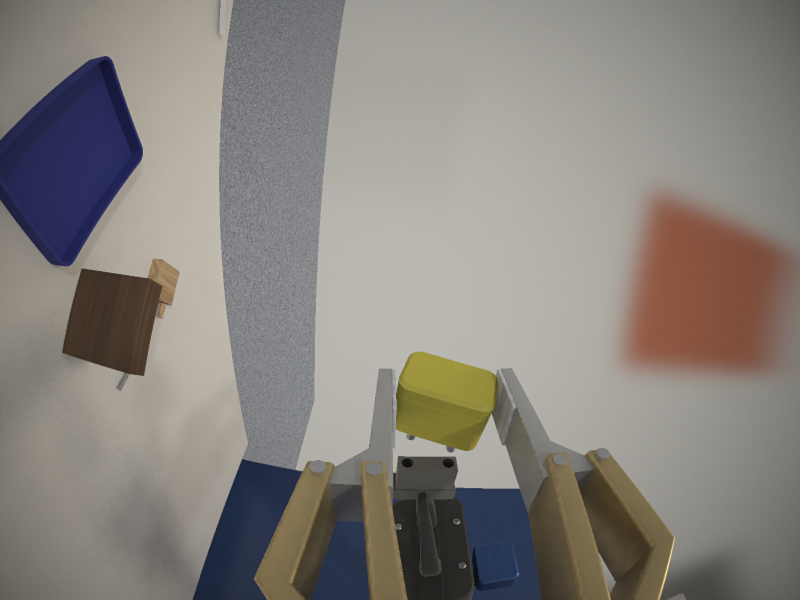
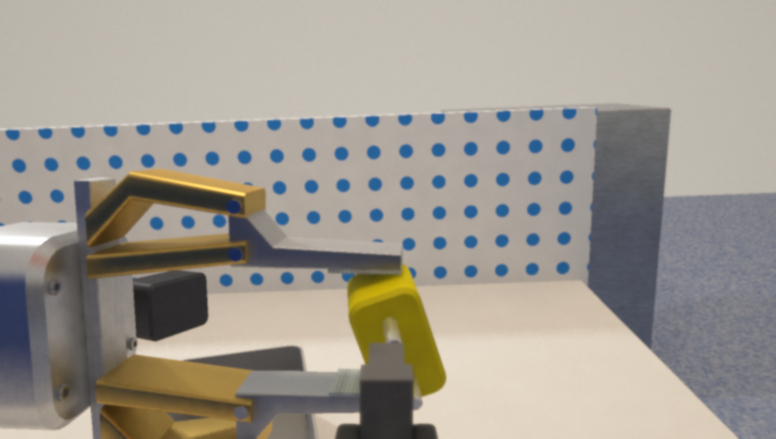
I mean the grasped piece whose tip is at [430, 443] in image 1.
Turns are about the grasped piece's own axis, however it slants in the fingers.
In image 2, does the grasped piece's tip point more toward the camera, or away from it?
Toward
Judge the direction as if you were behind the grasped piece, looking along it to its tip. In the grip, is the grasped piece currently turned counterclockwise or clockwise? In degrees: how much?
19° clockwise
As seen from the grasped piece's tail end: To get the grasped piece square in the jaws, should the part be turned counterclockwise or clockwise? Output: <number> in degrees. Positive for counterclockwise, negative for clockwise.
+19
